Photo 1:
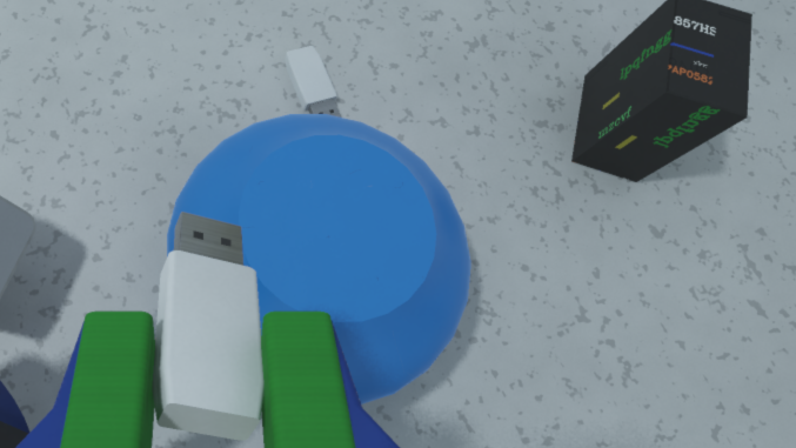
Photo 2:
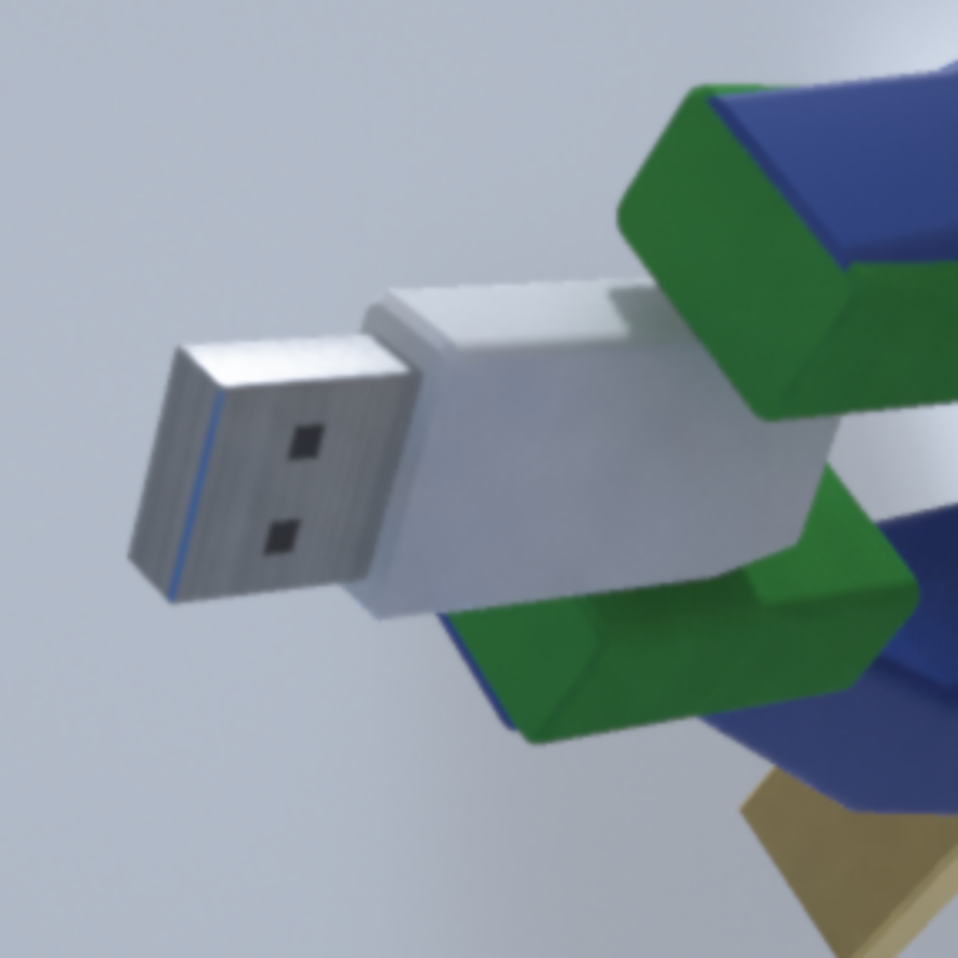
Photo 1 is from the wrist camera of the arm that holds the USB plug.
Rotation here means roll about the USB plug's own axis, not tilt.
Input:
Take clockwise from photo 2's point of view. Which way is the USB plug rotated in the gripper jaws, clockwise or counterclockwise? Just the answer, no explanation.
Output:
counterclockwise
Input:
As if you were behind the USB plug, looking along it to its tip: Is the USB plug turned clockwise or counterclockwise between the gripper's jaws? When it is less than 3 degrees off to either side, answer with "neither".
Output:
clockwise
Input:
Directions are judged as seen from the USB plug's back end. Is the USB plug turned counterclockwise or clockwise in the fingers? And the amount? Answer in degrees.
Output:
clockwise, 18 degrees
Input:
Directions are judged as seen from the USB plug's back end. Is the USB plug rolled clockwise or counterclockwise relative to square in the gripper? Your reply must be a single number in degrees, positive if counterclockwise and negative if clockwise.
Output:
-18
